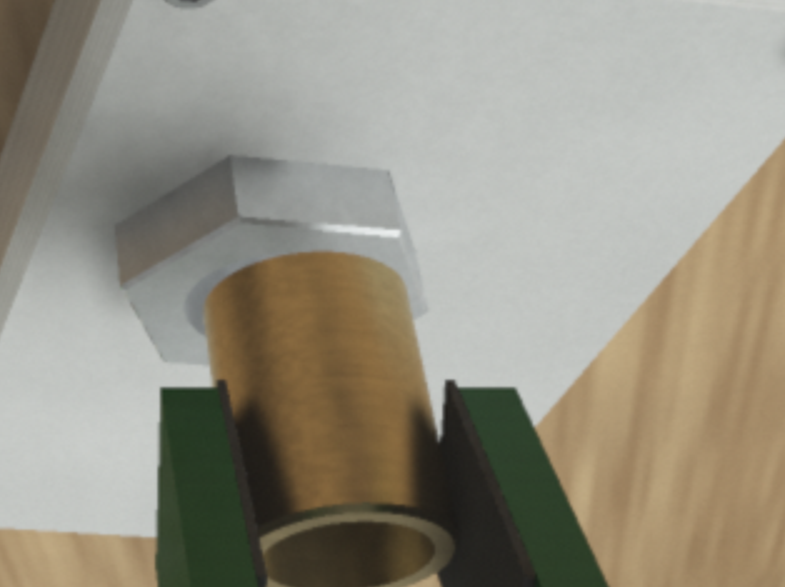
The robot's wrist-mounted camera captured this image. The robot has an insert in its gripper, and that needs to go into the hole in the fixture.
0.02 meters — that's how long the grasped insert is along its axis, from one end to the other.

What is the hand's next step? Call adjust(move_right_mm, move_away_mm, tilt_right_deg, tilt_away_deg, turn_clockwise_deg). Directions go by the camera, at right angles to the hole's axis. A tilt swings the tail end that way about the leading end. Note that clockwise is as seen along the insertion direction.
adjust(-2.3, 14.5, 0, 0, 0)
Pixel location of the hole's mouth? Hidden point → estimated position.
x=276, y=302
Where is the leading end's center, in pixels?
x=304, y=304
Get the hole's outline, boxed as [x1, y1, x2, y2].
[184, 253, 370, 348]
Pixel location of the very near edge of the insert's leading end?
x=297, y=252
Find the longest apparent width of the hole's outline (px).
187
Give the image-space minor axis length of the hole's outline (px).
93
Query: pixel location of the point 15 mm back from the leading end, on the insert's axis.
x=335, y=488
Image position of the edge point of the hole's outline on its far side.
x=284, y=347
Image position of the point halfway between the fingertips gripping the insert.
x=329, y=469
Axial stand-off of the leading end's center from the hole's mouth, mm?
8.4 mm
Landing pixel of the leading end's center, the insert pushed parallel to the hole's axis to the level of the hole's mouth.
x=289, y=213
